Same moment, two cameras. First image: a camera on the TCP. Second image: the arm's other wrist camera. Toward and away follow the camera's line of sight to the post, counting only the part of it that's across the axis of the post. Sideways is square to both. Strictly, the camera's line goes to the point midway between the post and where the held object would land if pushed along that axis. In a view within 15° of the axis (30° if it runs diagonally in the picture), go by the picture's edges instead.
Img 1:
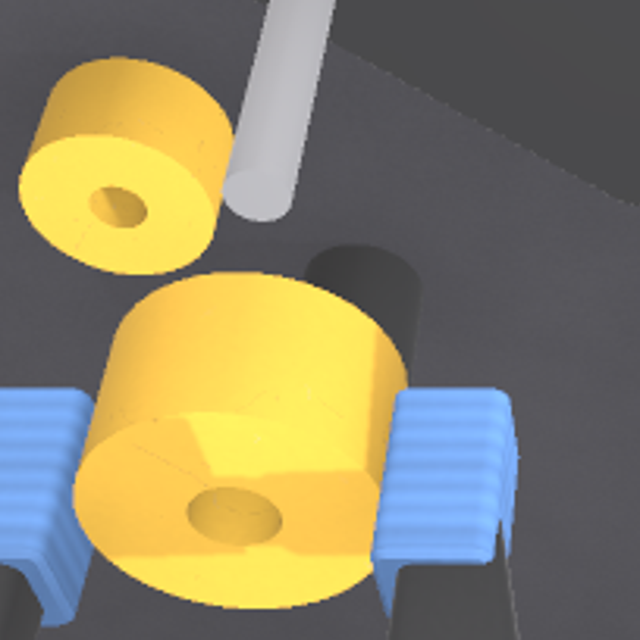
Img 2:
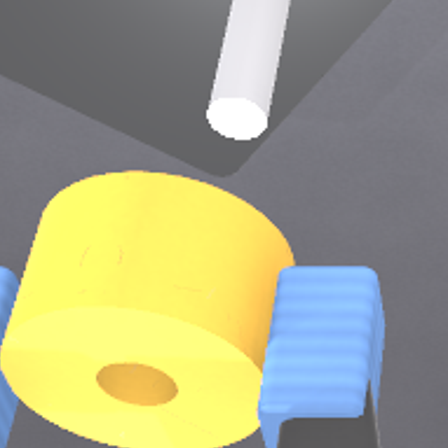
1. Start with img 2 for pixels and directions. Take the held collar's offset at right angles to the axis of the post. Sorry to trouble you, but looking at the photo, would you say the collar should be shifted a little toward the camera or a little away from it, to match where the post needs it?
away
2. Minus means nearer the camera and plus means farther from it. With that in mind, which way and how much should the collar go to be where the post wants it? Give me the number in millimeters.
+0.9 mm
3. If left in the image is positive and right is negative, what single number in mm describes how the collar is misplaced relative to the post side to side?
+3.6 mm
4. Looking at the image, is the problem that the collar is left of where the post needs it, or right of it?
It's left of it.
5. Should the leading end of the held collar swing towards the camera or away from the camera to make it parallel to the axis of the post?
away
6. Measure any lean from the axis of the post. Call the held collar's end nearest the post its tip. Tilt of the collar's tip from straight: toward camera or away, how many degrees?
Toward, 2°
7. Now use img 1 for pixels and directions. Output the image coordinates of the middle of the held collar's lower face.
[262, 375]
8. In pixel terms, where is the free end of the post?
[256, 196]
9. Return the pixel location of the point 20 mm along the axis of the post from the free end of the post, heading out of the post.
[217, 362]
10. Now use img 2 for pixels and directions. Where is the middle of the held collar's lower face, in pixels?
[169, 251]
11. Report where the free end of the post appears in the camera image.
[237, 118]
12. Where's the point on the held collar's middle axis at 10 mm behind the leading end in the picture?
[148, 337]
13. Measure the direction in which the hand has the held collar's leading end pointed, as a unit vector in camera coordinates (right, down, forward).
[0.04, -0.81, 0.58]
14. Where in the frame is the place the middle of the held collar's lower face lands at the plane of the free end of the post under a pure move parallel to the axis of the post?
[203, 104]
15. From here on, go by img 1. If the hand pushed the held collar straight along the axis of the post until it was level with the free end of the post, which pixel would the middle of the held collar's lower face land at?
[296, 212]
